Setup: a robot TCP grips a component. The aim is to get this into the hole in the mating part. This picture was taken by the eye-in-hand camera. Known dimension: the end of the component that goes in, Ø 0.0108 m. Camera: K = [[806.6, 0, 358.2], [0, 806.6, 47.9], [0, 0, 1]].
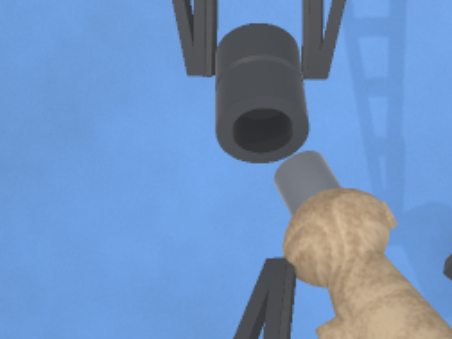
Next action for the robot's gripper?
Tilt the component's rear end 19° left and 8° to the near side, pivoting on its tip. Shift the component 6 mm left and 8 mm to the near side. Then push it straight in.
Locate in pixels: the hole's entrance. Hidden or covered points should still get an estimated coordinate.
(262, 131)
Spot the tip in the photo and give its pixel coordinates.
(298, 169)
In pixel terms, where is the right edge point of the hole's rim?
(293, 127)
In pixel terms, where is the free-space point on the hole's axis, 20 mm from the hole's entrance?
(268, 213)
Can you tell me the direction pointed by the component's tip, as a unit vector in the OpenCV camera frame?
[-0.46, -0.65, 0.61]
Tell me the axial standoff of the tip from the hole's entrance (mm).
3 mm
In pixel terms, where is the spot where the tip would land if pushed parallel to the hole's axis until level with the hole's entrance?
(297, 158)
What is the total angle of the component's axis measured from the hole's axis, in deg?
21°
